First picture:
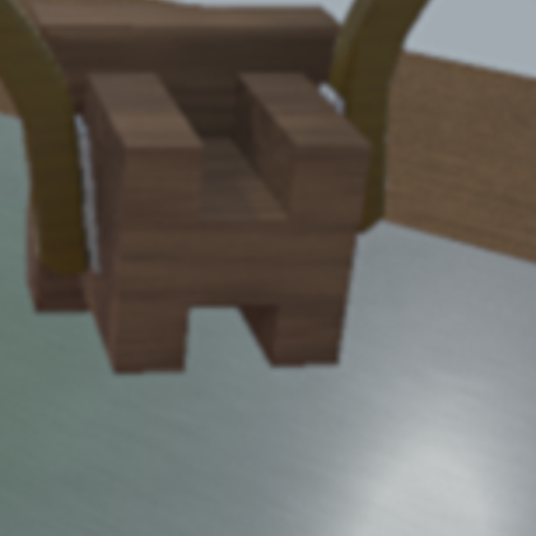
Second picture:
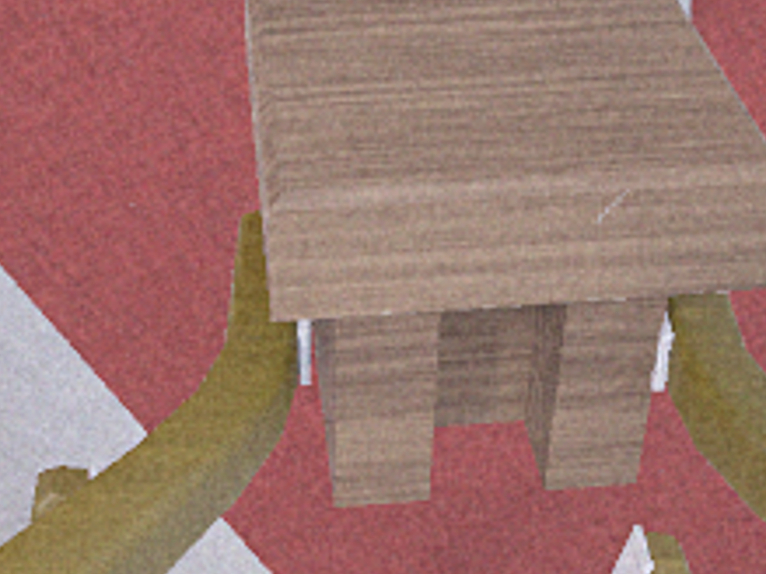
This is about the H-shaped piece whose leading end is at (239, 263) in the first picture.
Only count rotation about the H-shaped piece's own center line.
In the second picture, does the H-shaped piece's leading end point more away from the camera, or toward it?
away
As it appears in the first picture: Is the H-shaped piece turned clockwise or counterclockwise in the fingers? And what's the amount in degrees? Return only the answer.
clockwise, 7°
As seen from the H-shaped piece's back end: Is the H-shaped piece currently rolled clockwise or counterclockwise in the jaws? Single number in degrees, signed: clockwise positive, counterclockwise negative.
-7
